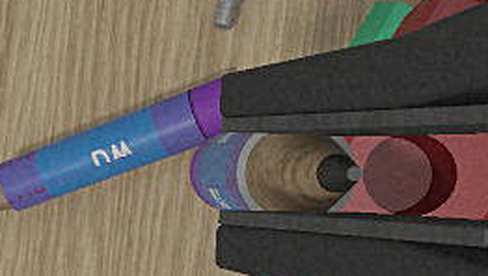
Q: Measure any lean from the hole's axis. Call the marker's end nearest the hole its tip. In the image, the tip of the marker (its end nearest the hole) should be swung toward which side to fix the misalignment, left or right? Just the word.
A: right
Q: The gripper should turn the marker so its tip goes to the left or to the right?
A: So the tip goes to the right.
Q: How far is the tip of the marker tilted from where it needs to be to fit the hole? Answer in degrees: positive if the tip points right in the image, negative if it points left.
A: -8°
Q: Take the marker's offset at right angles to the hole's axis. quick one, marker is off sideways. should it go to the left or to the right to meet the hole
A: to the right
